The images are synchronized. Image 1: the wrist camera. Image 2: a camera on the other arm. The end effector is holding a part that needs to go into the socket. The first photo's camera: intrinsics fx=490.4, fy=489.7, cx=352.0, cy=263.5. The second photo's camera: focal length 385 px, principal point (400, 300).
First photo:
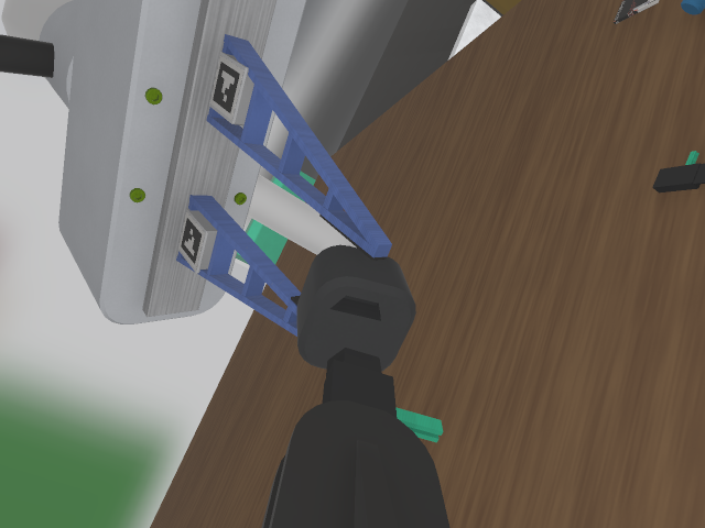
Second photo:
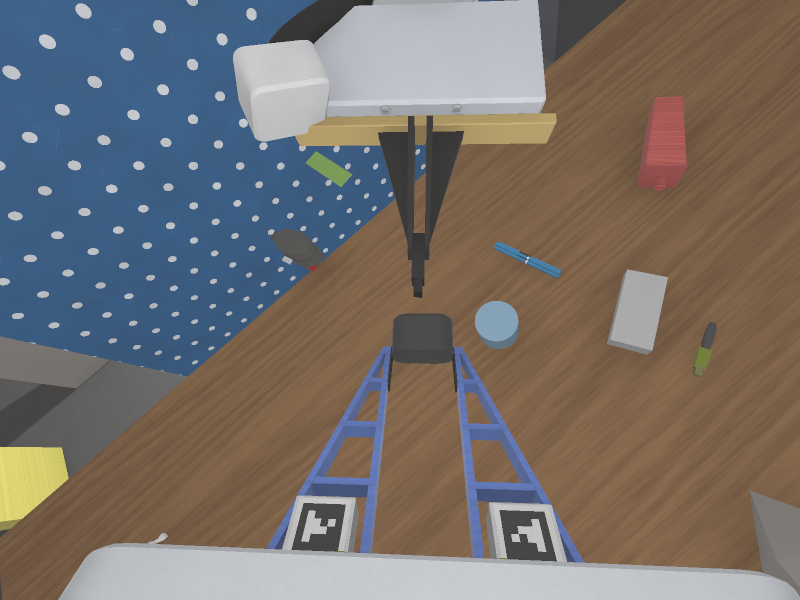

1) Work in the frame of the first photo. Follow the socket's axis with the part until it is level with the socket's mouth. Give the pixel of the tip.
(352, 323)
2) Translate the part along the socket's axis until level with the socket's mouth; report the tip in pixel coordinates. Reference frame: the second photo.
(417, 319)
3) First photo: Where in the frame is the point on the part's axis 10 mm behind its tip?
(358, 394)
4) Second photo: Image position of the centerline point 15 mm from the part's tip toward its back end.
(418, 263)
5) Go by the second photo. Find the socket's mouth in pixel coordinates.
(407, 319)
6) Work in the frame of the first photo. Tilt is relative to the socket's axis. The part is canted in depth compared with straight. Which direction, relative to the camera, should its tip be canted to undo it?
Toward the camera
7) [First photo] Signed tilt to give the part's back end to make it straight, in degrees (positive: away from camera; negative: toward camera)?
+3°
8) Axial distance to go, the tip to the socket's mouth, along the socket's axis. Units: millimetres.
12.0 mm
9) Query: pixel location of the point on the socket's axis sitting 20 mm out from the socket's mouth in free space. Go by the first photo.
(372, 370)
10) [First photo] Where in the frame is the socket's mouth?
(359, 307)
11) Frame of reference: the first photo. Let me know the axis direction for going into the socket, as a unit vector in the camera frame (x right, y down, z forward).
[-0.11, -0.49, 0.87]
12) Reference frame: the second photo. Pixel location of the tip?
(417, 294)
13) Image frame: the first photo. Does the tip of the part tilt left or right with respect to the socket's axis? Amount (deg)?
7 degrees right
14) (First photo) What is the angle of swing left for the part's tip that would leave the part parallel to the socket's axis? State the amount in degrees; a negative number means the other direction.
7
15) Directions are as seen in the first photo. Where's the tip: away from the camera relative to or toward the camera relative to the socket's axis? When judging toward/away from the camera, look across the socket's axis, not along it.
Away
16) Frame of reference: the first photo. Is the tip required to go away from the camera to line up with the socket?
No
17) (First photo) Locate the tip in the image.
(358, 359)
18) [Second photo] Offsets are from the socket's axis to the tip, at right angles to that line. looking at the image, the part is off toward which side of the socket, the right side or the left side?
the right side
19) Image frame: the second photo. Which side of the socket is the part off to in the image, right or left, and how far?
Right, 4.4 mm
